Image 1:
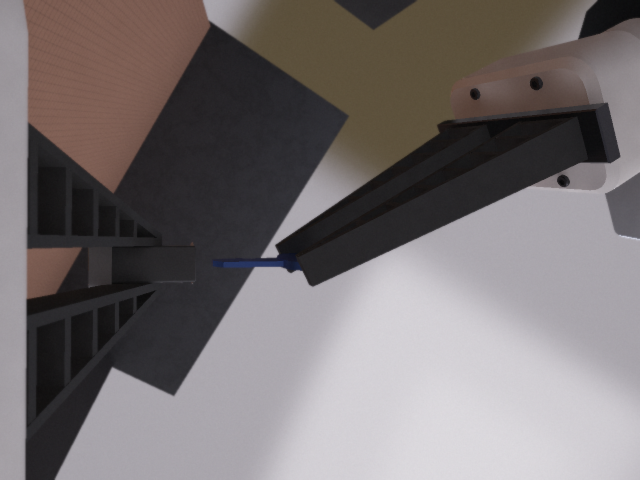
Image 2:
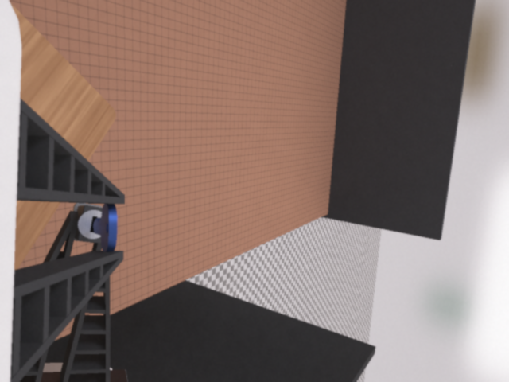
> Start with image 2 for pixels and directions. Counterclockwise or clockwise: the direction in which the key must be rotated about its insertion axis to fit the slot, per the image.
clockwise

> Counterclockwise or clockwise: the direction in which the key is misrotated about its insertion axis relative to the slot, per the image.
counterclockwise

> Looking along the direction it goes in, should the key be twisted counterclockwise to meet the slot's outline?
No.
